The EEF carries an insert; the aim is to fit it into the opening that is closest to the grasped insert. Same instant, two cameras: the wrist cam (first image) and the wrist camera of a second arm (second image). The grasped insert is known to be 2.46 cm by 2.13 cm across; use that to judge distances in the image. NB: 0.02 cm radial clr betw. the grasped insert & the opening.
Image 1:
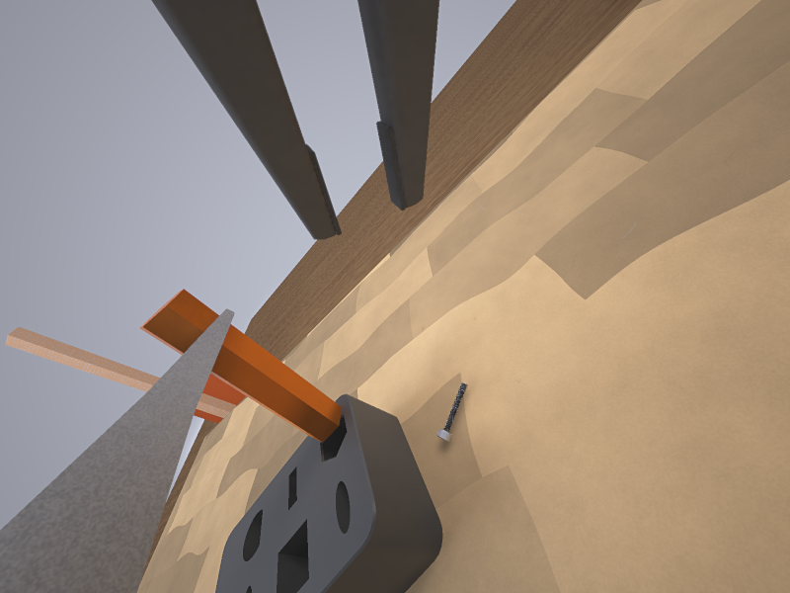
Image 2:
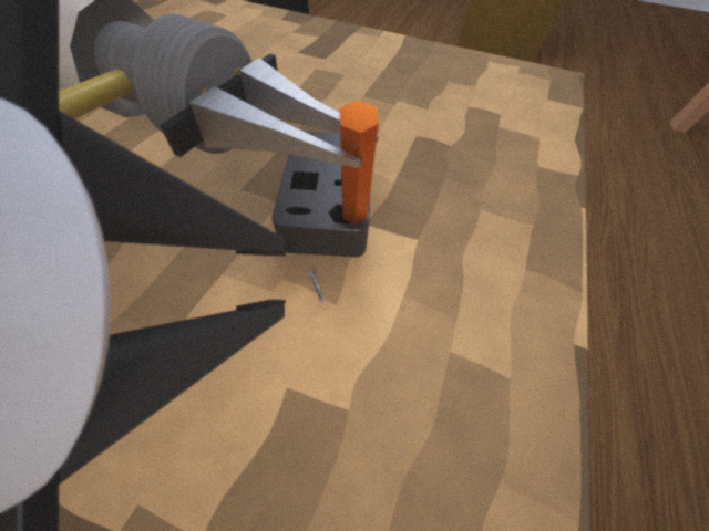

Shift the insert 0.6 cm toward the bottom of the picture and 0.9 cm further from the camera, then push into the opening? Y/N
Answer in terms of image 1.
No. That move goes the wrong way. Tilt the insert's rear end 10° toward the bottom of the picture and 8° further from the camera, pivoting on its tip. Turn it 22° anticlockwise, as seen from its rear end. Move the insert 0.6 cm toward the bottom of the picture and 0.9 cm nearer to the camera. Then push it straight in.
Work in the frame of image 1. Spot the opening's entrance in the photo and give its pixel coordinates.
[332, 437]
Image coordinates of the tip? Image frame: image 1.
[327, 422]
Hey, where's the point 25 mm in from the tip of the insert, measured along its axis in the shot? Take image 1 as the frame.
[296, 401]
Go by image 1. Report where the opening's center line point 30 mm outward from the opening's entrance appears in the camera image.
[286, 420]
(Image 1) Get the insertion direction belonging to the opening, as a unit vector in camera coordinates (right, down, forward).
[0.73, 0.51, 0.45]
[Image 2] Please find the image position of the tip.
[354, 212]
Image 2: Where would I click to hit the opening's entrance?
[342, 213]
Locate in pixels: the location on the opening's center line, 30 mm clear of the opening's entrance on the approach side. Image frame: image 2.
[342, 188]
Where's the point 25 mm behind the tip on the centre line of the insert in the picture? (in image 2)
[355, 196]
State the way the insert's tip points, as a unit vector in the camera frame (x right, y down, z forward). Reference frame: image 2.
[-0.02, 0.35, 0.94]
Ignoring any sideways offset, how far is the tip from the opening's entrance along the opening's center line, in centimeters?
0.3 cm
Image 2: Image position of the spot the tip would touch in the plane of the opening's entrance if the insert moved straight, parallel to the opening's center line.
[354, 214]
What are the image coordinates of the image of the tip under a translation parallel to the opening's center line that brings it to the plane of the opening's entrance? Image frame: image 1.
[331, 423]
